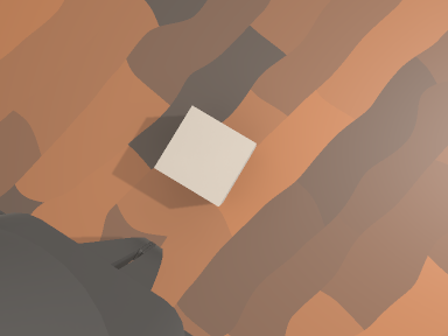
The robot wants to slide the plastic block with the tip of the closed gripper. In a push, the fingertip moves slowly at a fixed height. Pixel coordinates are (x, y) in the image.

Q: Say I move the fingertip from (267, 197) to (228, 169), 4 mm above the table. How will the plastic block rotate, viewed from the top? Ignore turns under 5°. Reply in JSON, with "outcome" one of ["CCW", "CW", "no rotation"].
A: {"outcome": "no rotation"}
